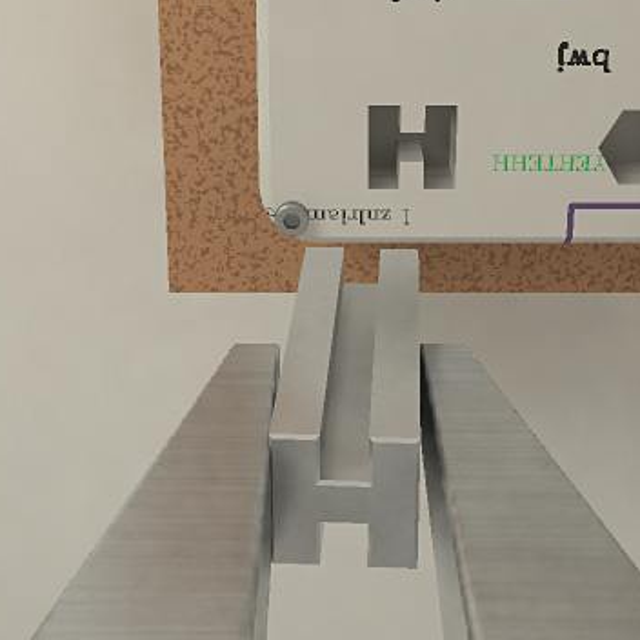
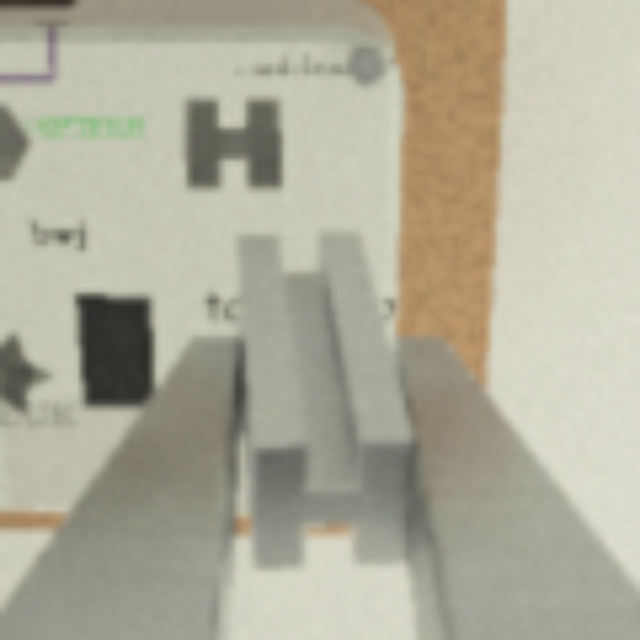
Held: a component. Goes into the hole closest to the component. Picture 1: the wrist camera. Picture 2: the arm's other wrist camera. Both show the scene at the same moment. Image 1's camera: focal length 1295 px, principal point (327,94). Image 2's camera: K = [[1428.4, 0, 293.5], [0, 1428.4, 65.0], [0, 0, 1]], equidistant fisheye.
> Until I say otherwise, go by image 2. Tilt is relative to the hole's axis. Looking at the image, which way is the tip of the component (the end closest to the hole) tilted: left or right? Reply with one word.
left

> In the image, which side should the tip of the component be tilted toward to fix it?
Right

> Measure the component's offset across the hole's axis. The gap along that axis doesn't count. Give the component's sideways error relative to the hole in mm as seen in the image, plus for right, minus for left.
+9.5 mm

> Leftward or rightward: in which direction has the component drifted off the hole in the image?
Rightward

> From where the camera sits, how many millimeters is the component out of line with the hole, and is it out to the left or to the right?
9.5 mm, to the right

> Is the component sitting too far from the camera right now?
No
